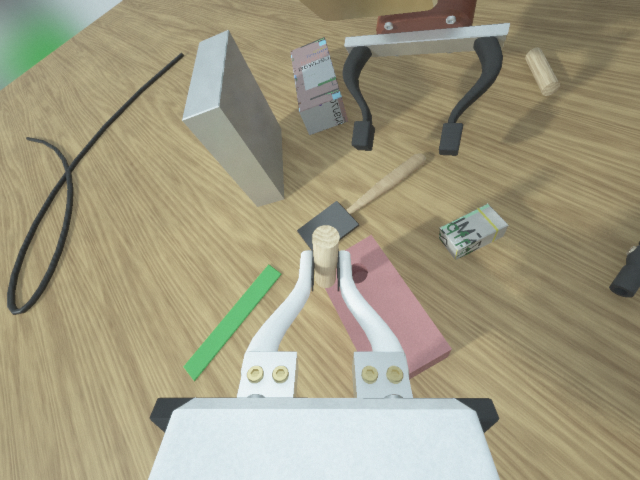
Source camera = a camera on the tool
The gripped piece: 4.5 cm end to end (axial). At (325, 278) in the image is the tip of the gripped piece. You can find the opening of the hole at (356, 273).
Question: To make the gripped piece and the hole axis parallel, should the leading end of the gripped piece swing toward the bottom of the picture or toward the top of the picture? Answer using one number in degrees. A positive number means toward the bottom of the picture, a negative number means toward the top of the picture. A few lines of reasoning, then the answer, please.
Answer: Leading end at (325, 278)
30 mm back along its center line: (325, 253)
If it were straight, that would be at (306, 255)
The difference has a component of 0.6 px toward the top of the picture
At about 1.97 px/mm, that's 0.6 / 1.97 = 0.3 mm
Its tail end leans asin(0.3 / 30) = 1° that way, so its leading end points toward the bottom of the picture
Final answer: -1
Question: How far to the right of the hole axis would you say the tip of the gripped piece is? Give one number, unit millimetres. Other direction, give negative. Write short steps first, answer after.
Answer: Leading end at (325, 278), hole at (356, 273)
Gap along the axis ≈ 13.6 mm
Pushed straight in, it lands at (332, 286)
Its miss has a component of 24.9 px to the left
Scale that way ≈ 1.68 px/mm
Offset = 24.9 / 1.68 = 14.8 mm
Final answer: -14.8
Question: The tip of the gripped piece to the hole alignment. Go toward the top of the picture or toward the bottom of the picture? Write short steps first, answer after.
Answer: Leading end at (325, 278), hole at (356, 273)
Gap along the axis ≈ 13.6 mm
Pushed straight in, it lands at (332, 286)
Its miss has a component of 11.0 px toward the bottom of the picture
Scale that way ≈ 1.61 px/mm
Offset = 11.0 / 1.61 = 6.8 mm
Final answer: Up
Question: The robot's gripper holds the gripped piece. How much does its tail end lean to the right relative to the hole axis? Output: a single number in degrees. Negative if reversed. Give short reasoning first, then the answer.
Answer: Leading end at (325, 278)
30 mm back along its center line: (325, 253)
If it were straight, that would be at (306, 255)
The difference has a component of 18.6 px to the right
At about 2.11 px/mm, that's 18.6 / 2.11 = 8.8 mm
Its tail end leans asin(8.8 / 30) = 17° that way, so its leading end points to the left
Final answer: 17
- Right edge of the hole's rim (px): (367, 271)
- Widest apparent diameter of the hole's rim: 22 px
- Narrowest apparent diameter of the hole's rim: 20 px
